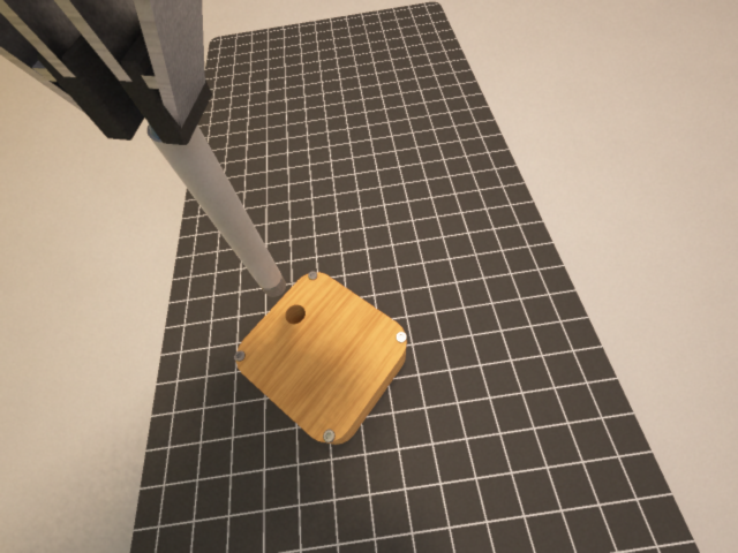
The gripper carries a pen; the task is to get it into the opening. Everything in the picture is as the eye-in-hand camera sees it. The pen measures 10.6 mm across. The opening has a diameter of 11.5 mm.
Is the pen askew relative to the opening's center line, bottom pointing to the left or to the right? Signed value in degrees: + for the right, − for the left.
-3.4

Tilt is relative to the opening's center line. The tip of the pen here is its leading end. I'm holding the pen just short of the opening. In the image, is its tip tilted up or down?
Up

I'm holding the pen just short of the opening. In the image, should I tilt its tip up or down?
Down
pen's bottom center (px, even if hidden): (275, 287)
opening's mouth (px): (295, 314)
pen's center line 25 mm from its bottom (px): (259, 262)
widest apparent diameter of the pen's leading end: 19 px
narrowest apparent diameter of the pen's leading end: 16 px
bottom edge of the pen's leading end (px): (274, 295)
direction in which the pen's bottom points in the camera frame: [0.02, 0.45, 0.89]
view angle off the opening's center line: 26.4°
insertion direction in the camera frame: [0.08, 0.48, 0.87]
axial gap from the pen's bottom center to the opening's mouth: 34.8 mm
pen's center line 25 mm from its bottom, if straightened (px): (256, 260)
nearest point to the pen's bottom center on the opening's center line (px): (276, 287)
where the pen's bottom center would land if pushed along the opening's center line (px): (294, 314)
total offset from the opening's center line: 0.4 mm
